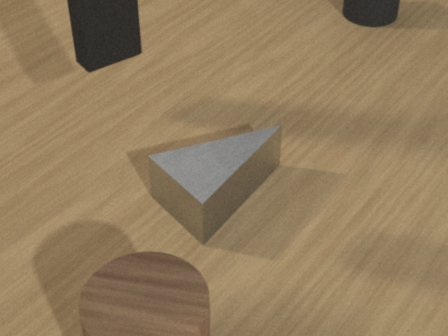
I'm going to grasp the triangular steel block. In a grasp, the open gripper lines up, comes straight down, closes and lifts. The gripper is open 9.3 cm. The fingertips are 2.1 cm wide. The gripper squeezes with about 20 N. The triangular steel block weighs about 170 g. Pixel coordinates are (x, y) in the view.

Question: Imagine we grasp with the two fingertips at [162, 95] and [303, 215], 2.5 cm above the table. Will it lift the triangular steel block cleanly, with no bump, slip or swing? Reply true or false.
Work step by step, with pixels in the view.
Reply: Way in: clear.
Between the pads: nothing. They close 0.3 cm short of it.
Answer: false
